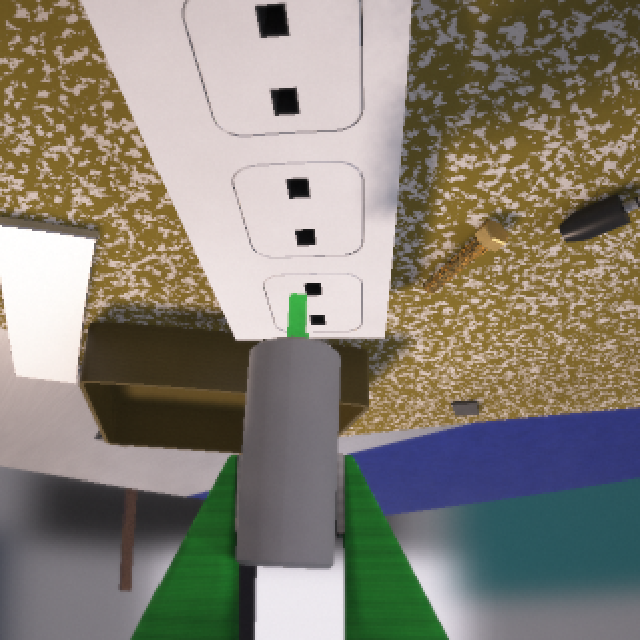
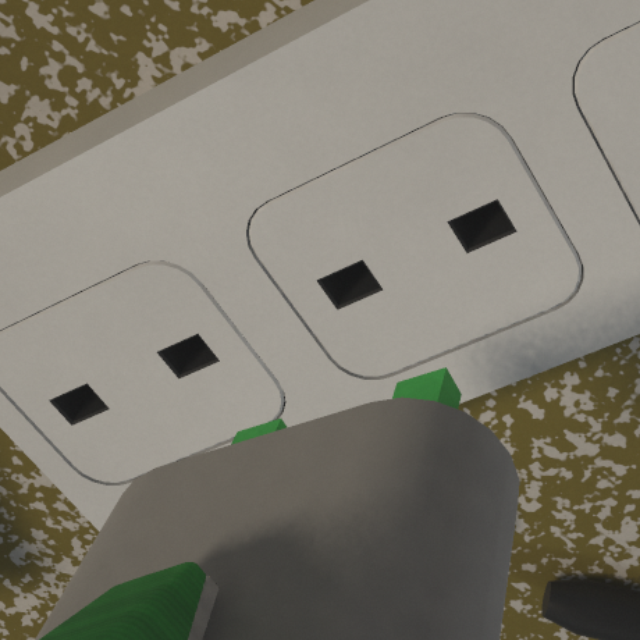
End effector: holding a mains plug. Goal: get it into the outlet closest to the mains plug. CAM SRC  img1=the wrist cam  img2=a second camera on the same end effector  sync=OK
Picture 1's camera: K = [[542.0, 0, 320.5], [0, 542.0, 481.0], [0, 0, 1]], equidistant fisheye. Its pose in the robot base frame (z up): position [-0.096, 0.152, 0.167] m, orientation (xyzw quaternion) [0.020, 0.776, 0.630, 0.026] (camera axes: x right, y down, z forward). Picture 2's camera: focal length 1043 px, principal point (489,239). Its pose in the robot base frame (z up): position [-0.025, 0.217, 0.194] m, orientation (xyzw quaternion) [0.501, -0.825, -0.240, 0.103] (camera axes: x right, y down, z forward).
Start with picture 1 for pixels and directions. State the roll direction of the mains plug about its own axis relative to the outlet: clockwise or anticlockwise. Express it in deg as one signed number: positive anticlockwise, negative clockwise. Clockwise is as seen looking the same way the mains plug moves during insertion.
-4
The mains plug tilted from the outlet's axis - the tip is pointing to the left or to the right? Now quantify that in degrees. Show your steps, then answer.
Tip at (300,319)
50 mm back along its center line: (290,514)
If it were straight, that would be at (294,513)
The difference has a component of 4.5 px to the left
At about 4.31 px/mm, that's 4.5 / 4.31 = 1.0 mm
Its rear end leans asin(1.0 / 50) = 1° that way, so its tip points to the right
Answer: Right, 1 degree
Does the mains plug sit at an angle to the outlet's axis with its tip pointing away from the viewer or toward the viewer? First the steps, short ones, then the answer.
If it were straight, the mains plug would be seen about 61° from end-on
It's seen about 64° from end-on
Its rear end leans 64 - 61 = 3° away from the viewer, so its tip points toward the viewer
Answer: Toward
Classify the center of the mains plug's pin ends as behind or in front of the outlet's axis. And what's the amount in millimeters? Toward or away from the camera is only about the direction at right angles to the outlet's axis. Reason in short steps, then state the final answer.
Picture 1: tip at (300,319), outlet at (302,214)
Picture 2: tip at (347,410), outlet at (414,256)
Let g be the gap along the axis, d the offset away from picture 1's camera, and s the offset to the right in picture 1
s ≈ 0.6 mm
In picture 1 it looks 27.1 mm out along the axis: 0.77 g + 0.64 d = 27.1
In picture 2 it looks -3.1 mm across the axis (right is positive): -0.81 d + 0.59 s = -3.1
Solving: g = 31.7 mm, d = 4.3 mm
Answer: Behind, 4.3 mm
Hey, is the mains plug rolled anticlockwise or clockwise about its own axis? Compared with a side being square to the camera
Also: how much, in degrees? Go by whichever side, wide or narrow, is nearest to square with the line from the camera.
Anticlockwise, 4 degrees
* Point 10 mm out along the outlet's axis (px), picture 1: (301,241)
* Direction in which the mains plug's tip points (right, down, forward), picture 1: [0.04, -0.99, 0.16]
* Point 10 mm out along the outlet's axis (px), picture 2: (404,294)
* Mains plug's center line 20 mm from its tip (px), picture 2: (300,536)
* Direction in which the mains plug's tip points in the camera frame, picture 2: [0.12, -0.49, 0.86]
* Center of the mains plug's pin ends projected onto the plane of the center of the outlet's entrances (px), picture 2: (388,268)
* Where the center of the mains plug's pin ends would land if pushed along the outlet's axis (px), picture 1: (304,223)
